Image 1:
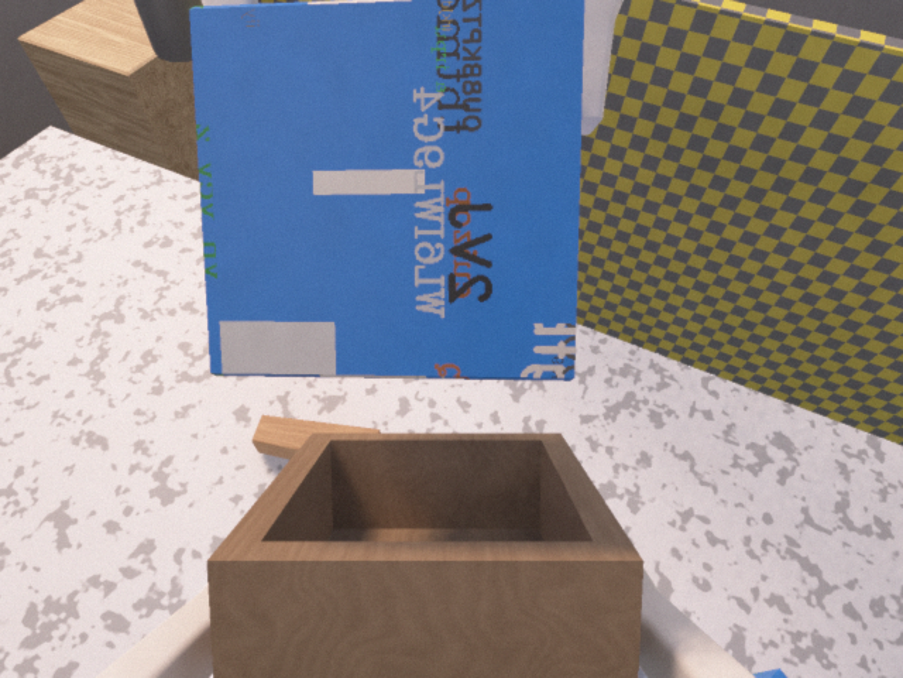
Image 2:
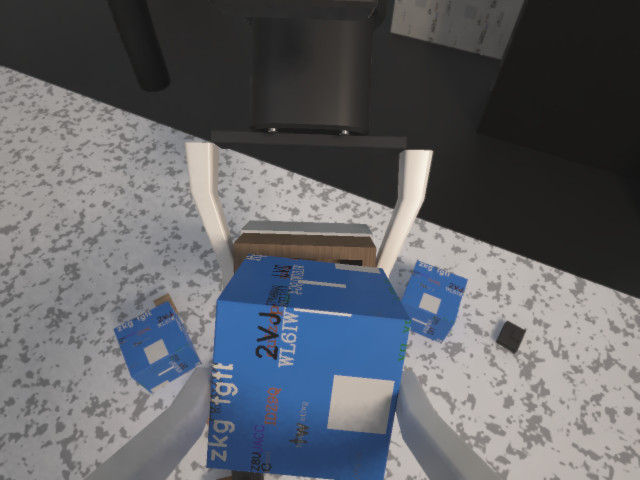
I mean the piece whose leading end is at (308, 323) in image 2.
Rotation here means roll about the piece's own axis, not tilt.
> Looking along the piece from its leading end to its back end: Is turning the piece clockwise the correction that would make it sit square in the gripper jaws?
yes
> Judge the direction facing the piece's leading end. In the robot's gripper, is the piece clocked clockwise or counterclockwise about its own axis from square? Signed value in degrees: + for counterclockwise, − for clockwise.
5
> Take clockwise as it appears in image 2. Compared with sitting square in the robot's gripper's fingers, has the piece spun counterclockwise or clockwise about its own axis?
clockwise
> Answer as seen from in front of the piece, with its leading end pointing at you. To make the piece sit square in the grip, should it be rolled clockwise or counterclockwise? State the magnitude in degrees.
clockwise, 5°
